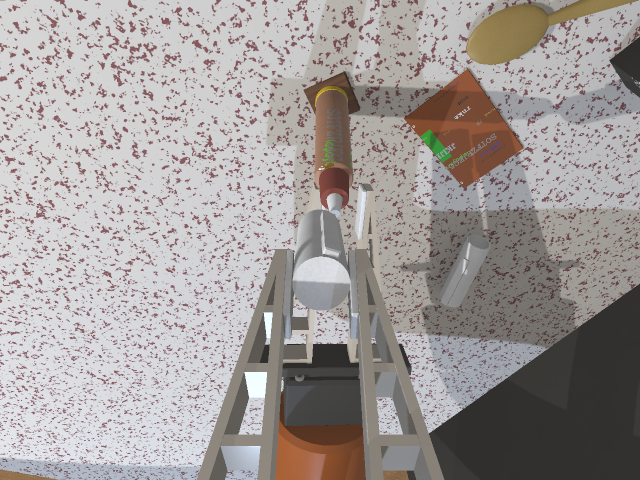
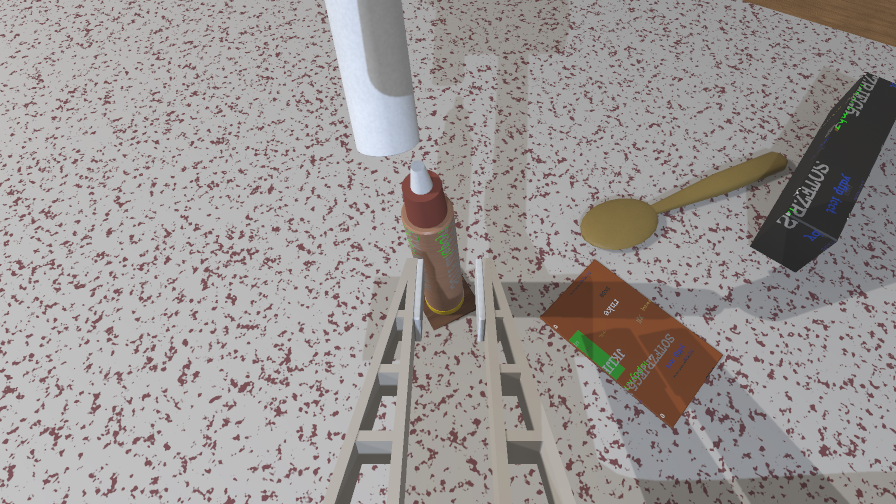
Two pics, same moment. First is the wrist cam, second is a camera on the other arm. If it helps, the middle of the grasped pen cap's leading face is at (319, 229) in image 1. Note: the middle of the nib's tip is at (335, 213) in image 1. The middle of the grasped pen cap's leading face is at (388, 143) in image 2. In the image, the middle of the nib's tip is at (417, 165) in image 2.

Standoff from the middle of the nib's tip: 10.0 mm
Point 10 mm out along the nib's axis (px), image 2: (412, 141)
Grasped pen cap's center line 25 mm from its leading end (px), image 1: (320, 250)
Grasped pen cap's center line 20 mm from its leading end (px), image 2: (374, 63)
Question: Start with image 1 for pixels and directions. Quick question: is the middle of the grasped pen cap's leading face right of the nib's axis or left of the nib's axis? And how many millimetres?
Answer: 6.2 mm left
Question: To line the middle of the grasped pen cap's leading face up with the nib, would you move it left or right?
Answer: Right
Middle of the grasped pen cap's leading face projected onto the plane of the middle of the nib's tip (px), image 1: (319, 213)
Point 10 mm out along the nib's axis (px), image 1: (335, 230)
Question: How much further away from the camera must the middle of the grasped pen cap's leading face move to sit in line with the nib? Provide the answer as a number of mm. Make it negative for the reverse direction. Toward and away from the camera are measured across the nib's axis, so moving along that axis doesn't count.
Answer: +0.4
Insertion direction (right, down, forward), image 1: [0.00, -0.68, 0.74]
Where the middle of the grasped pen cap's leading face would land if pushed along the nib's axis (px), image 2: (395, 167)
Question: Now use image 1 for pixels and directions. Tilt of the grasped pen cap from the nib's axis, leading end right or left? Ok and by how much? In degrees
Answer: 1° left
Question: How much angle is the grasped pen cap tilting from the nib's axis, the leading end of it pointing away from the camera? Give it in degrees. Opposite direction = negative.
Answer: +26
